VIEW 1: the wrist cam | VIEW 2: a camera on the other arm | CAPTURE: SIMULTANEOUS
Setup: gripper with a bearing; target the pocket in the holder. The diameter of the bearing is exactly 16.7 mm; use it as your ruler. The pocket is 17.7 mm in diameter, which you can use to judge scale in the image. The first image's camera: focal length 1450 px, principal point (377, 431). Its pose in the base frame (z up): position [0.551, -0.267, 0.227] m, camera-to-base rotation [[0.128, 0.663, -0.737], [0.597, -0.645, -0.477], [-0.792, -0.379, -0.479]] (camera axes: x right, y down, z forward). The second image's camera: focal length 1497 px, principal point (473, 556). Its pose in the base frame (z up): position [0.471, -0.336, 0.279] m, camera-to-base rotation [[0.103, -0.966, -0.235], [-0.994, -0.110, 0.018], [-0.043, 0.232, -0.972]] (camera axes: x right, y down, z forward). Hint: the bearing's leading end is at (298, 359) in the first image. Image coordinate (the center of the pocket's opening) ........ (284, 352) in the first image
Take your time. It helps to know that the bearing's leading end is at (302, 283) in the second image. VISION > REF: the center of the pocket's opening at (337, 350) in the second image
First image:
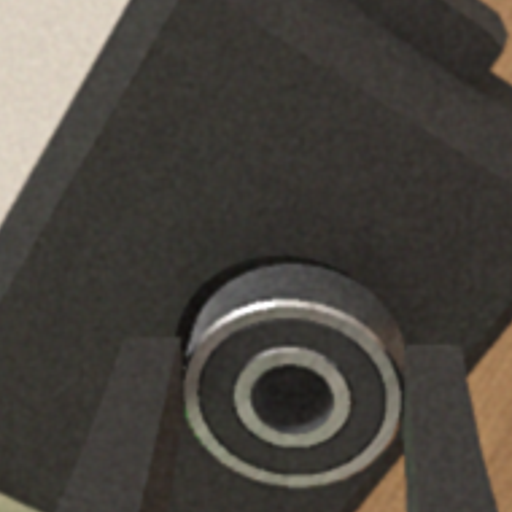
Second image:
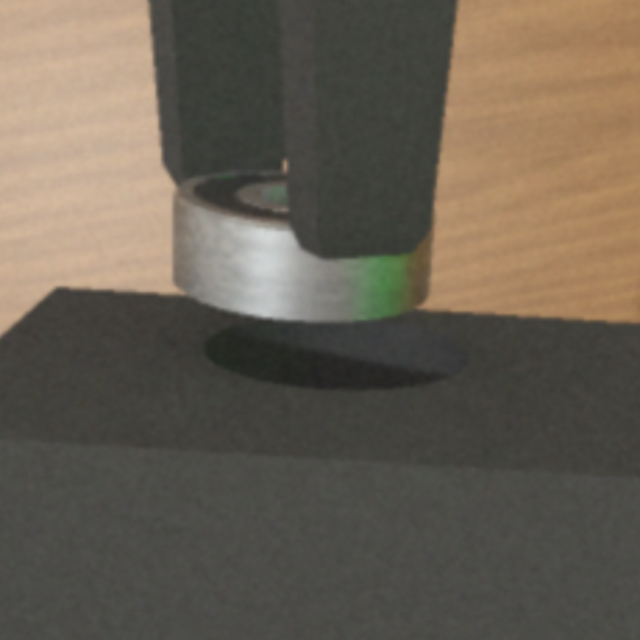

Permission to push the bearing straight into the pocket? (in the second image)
No. Swing the bearing's tail end 2.0° to the far side, pivoting on its leading end. Shift the bearing 2.4 mm right. Then slide it straight in.
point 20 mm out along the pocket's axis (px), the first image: (272, 502)
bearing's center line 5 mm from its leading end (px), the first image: (292, 395)
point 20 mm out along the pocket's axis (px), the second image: (345, 35)
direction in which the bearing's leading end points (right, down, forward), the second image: [-0.09, 0.90, 0.43]
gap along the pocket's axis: 4.4 mm
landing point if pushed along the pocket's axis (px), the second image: (300, 348)
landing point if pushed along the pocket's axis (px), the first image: (299, 330)
